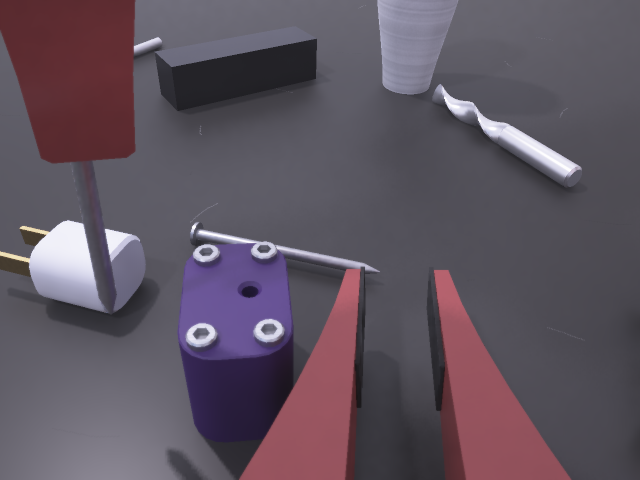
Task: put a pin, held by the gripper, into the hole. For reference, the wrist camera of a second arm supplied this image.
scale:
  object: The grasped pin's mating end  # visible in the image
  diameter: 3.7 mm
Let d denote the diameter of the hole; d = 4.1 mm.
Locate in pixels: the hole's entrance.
(249, 289)

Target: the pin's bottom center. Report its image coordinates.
(111, 313)

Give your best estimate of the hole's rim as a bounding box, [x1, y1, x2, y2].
[241, 283, 258, 295]

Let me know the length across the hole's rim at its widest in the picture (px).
17 px

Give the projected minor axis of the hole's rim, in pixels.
12 px

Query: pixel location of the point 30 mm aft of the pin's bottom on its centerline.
(89, 202)

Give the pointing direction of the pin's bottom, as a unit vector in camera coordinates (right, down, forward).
[-0.09, 0.78, 0.62]

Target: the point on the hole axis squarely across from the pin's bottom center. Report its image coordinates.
(249, 285)

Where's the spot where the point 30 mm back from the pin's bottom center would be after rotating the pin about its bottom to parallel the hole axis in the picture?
(79, 202)

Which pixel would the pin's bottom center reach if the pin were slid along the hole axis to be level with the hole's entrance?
(112, 317)

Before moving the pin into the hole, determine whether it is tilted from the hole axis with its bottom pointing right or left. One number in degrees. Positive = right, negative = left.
-4

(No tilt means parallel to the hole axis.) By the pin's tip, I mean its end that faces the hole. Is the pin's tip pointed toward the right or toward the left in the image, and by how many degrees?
Toward the left, 4°

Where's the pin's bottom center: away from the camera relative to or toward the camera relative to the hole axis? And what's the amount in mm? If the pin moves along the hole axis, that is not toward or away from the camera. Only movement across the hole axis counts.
toward, 0.8 mm

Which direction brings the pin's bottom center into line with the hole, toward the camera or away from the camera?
away
